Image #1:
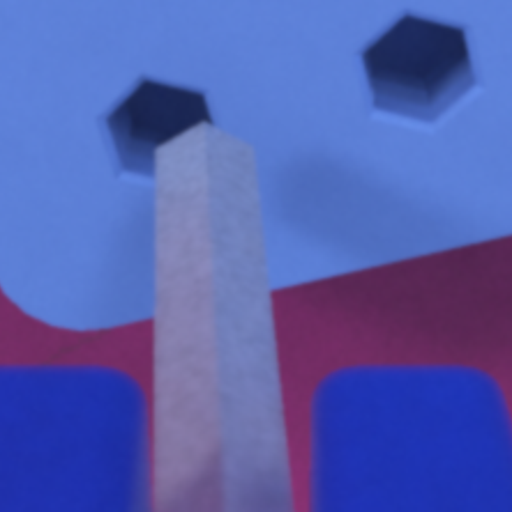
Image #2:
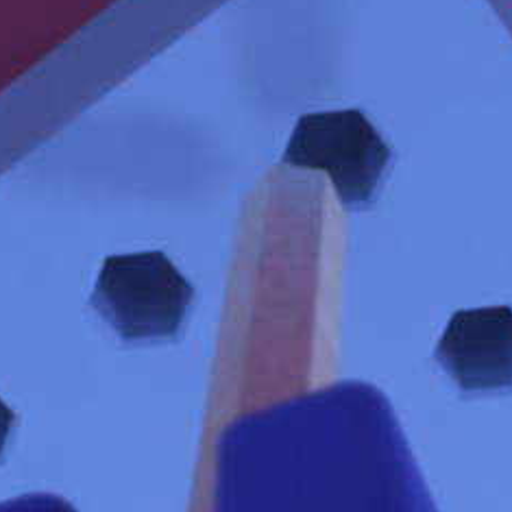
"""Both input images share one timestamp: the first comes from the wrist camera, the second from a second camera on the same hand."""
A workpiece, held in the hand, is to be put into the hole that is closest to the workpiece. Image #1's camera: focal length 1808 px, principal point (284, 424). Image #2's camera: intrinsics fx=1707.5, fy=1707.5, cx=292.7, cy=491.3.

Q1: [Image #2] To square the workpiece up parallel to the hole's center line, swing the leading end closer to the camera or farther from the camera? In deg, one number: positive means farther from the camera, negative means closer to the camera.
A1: 2
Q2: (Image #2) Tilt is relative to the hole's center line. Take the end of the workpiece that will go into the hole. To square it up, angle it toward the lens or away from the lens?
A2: Away from the lens
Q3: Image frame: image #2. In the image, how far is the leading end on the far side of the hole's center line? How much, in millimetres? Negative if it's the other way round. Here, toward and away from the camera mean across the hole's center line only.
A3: 1.0
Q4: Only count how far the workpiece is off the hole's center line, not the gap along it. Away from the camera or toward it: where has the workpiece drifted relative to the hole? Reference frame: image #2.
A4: Away from it
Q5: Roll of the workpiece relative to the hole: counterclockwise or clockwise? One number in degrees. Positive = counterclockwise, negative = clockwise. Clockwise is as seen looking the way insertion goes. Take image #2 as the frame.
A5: -15
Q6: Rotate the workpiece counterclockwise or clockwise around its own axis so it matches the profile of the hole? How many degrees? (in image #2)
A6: Counterclockwise, 15°
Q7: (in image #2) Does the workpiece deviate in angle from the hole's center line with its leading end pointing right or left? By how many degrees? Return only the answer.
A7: Right, 3°
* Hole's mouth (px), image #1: (162, 136)
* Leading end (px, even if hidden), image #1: (205, 170)
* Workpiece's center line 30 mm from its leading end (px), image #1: (218, 422)
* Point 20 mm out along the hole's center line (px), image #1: (142, 281)
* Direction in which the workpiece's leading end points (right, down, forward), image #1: [-0.06, -0.53, 0.85]
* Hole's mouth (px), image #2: (334, 161)
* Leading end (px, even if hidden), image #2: (293, 206)
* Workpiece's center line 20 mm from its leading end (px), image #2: (276, 361)
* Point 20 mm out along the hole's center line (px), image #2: (341, 292)
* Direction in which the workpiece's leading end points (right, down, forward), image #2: [0.05, -0.57, 0.82]
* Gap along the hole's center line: 5.2 mm
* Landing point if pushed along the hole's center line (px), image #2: (293, 175)
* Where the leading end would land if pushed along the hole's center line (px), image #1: (208, 137)
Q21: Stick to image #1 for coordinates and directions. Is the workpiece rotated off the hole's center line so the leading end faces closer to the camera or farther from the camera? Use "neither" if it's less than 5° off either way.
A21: neither
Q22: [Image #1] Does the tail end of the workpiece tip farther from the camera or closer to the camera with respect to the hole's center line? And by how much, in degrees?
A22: Closer, 1°
